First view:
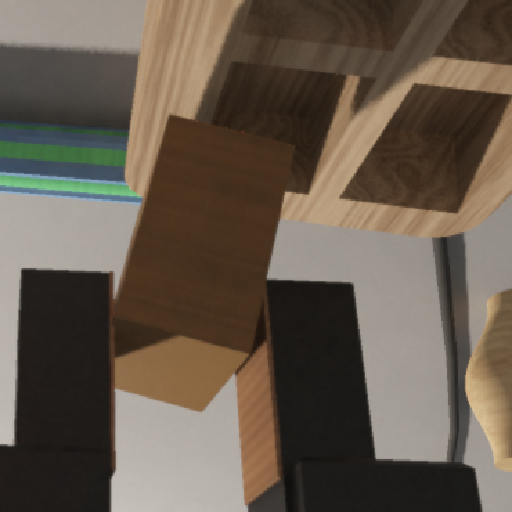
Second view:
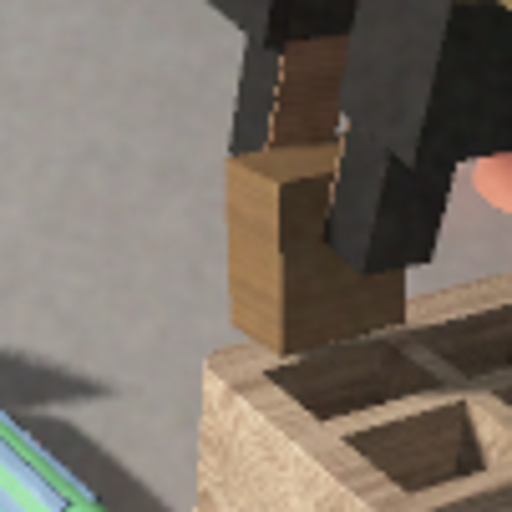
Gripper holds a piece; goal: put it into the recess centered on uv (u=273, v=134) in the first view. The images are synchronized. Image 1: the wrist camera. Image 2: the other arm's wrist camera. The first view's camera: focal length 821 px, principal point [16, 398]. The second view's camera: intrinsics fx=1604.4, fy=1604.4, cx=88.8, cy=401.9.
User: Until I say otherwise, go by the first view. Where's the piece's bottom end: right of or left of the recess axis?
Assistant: left
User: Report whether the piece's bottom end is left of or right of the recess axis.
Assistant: left
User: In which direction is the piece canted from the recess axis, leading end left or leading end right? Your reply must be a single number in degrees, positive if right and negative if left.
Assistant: 8
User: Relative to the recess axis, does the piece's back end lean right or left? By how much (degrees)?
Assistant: left, 8°
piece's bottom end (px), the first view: [209, 181]
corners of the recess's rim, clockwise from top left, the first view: [231, 61], [376, 78], [308, 194], [191, 179]
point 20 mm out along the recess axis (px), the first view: [267, 239]
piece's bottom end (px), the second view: [316, 324]
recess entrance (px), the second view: [353, 378]
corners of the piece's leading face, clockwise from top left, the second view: [230, 325], [348, 293], [404, 323], [282, 358]
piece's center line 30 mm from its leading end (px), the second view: [315, 180]
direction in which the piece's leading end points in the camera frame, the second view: [0.07, 0.90, 0.43]
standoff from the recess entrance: 8.4 mm
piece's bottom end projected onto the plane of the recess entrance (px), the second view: [313, 360]
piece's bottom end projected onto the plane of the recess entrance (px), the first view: [212, 139]
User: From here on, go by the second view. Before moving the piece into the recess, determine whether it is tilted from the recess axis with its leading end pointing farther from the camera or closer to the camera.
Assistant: closer
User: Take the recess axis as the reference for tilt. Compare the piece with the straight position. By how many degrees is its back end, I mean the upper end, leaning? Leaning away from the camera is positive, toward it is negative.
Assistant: +5°
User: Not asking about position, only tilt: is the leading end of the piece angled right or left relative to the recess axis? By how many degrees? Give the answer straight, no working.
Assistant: right, 6°
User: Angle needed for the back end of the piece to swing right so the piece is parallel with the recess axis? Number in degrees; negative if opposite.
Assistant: 6
